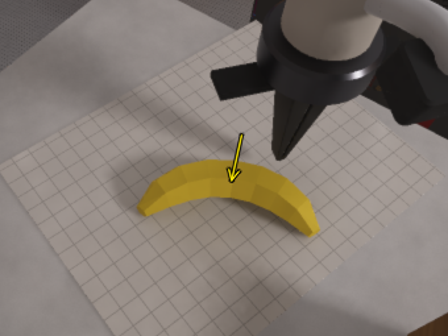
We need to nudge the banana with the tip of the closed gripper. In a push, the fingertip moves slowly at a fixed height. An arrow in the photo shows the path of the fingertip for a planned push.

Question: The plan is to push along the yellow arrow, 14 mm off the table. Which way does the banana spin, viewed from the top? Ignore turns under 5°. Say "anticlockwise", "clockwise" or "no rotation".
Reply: no rotation
